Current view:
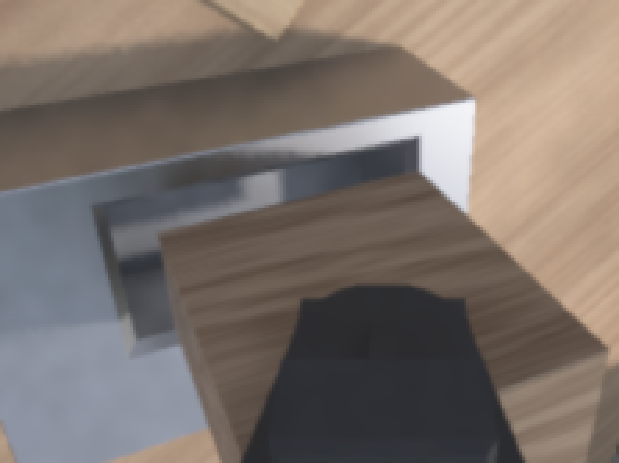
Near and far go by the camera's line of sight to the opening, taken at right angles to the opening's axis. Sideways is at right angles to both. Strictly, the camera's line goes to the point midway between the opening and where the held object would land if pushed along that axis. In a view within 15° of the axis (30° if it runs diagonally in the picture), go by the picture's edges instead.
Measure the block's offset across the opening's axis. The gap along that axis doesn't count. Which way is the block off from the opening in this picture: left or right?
right

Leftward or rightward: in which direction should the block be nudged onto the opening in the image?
Leftward

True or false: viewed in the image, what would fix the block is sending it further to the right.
False
